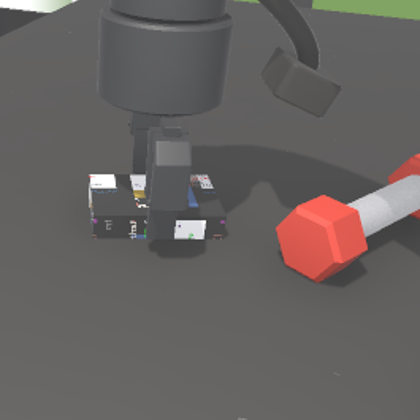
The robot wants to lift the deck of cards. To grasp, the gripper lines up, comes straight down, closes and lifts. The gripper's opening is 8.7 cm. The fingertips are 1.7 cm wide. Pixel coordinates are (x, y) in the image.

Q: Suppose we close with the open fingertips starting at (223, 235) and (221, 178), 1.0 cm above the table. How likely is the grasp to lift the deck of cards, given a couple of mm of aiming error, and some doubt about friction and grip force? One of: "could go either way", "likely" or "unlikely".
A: unlikely
